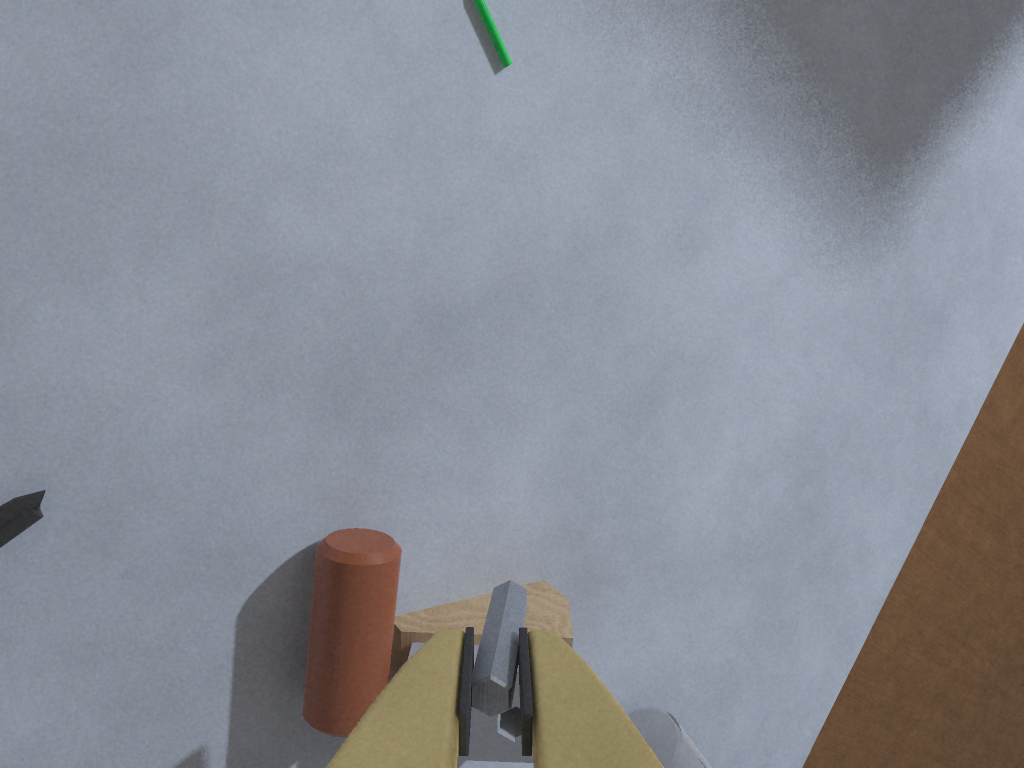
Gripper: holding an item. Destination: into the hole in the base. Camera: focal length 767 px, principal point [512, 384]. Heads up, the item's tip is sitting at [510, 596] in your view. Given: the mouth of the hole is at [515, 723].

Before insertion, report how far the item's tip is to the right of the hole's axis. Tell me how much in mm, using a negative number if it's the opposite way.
-2.0

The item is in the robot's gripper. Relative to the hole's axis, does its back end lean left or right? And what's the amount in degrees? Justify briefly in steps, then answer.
Leading end at [510, 596]
30 mm back along its center line: [494, 677]
If it were straight, that would be at [507, 676]
The difference has a component of 13.1 px left
At about 5.59 px/mm, that's 13.1 / 5.59 = 2.3 mm
Its back end leans asin(2.3 / 30) = 4° that way, so its leading end points right
=> 4° left

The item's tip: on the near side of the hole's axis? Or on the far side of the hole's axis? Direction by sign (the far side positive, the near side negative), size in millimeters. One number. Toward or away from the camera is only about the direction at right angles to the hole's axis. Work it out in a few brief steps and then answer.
Leading end at [510, 596], hole at [515, 723]
Gap along the axis ≈ 18.3 mm
Pushed straight in, it lands at [512, 560]
Its miss has a component of 163.6 px to the near side
Scale that way ≈ 3.68 px/mm
Offset = 163.6 / 3.68 = 44.5 mm
=> -44.5

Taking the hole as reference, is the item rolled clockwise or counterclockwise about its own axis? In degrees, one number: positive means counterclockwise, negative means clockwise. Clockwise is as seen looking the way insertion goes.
1
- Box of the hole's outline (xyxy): [499, 709, 531, 738]
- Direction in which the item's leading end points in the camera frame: [0.10, -0.22, 0.97]
